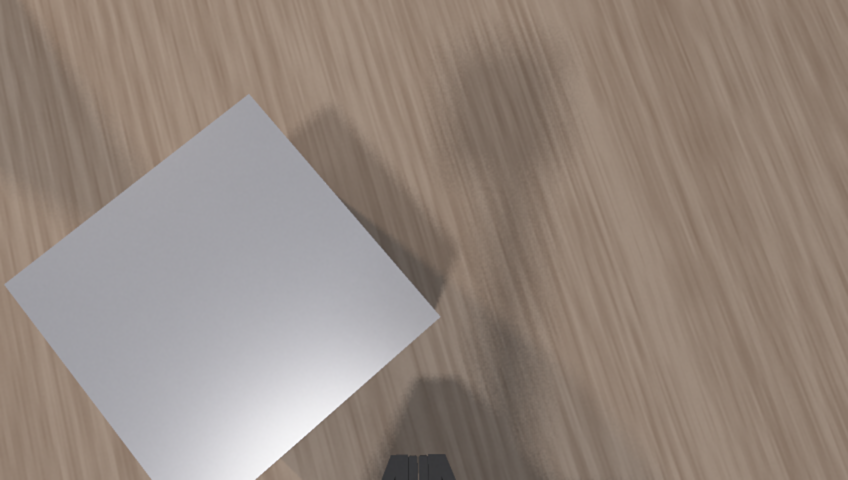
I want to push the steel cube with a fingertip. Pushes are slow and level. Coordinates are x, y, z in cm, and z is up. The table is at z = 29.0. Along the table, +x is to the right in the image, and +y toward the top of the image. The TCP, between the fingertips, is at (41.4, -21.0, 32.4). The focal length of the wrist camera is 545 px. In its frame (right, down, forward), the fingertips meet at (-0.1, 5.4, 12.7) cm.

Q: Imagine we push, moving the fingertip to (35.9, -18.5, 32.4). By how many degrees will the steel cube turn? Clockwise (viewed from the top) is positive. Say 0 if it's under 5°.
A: 41
